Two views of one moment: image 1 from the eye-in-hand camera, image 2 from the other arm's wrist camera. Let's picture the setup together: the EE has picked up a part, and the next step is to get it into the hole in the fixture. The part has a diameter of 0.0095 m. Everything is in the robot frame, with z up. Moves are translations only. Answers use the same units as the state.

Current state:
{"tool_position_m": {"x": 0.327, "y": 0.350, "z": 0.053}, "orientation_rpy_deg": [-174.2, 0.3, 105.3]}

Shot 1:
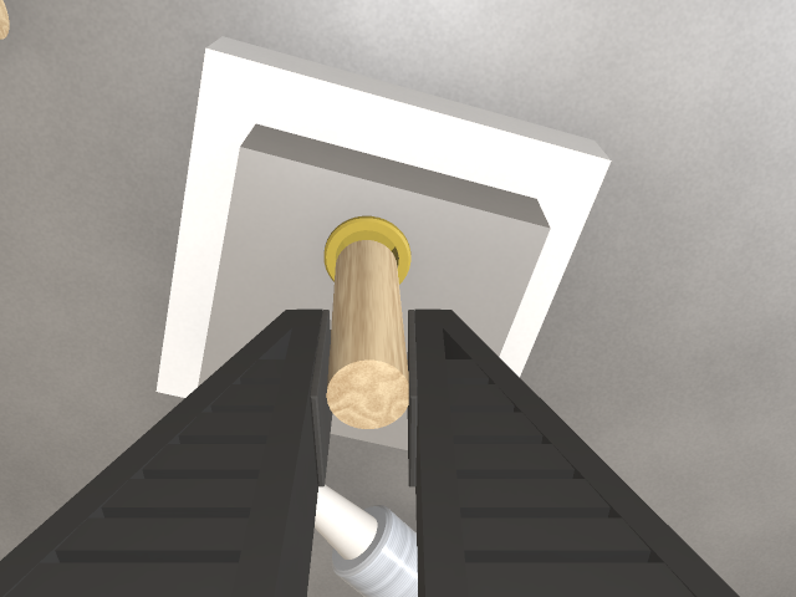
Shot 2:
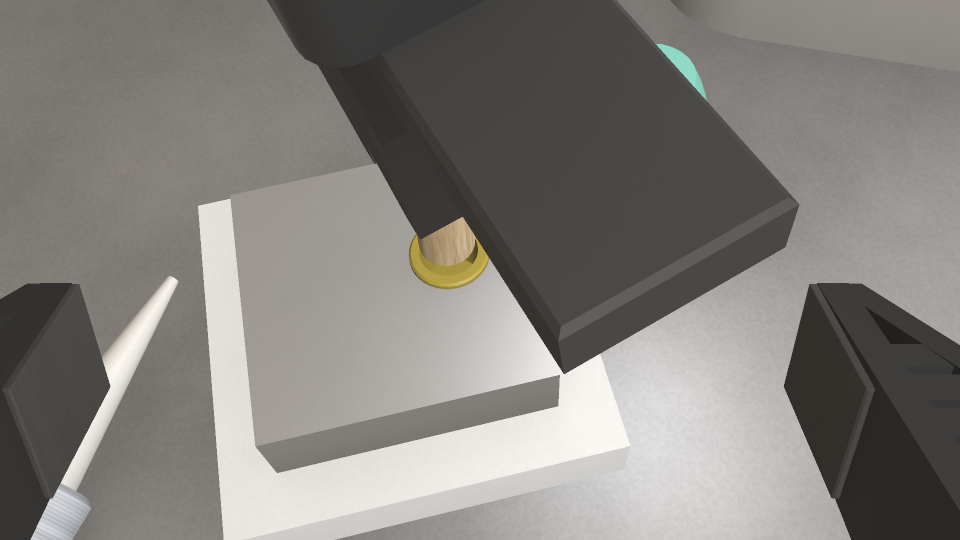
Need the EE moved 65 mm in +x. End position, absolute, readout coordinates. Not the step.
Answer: {"x": 0.392, "y": 0.350, "z": 0.053}

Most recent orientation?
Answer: [-174.2, 0.3, 105.3]

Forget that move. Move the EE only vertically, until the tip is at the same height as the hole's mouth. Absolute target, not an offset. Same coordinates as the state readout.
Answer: {"x": 0.327, "y": 0.350, "z": 0.050}
